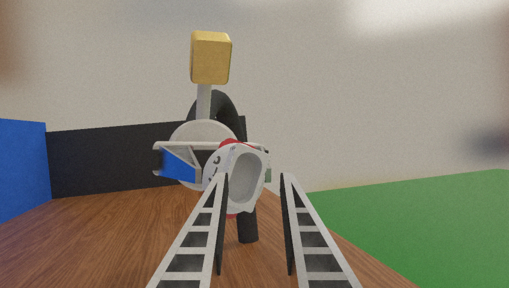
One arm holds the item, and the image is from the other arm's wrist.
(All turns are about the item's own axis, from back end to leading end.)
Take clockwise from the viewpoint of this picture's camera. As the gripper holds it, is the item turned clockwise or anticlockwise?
clockwise
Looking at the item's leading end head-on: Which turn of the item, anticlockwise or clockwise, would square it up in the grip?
anticlockwise
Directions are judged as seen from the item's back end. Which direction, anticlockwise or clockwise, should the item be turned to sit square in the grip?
clockwise
